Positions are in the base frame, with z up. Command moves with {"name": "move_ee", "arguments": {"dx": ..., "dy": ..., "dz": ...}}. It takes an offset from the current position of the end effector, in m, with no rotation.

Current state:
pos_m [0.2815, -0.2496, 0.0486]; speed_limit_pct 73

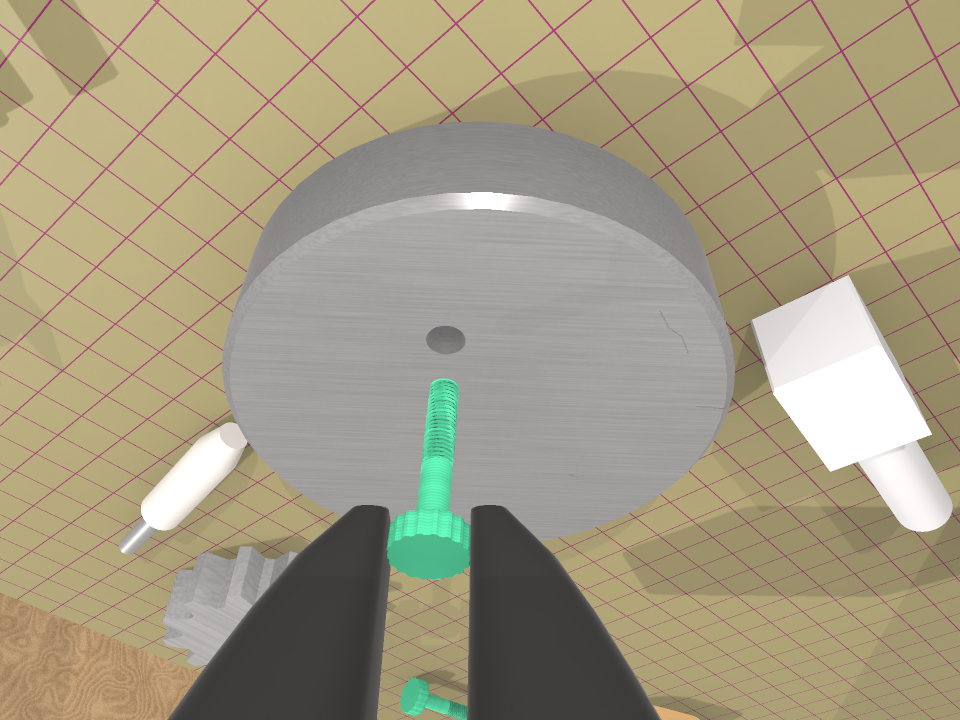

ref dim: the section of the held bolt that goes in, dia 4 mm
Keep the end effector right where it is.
{"name": "move_ee", "arguments": {"dx": 0.0000, "dy": 0.0000, "dz": 0.0000}}
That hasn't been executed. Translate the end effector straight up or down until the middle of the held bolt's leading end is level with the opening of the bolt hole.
{"name": "move_ee", "arguments": {"dx": 0.0000, "dy": 0.0000, "dz": -0.0086}}
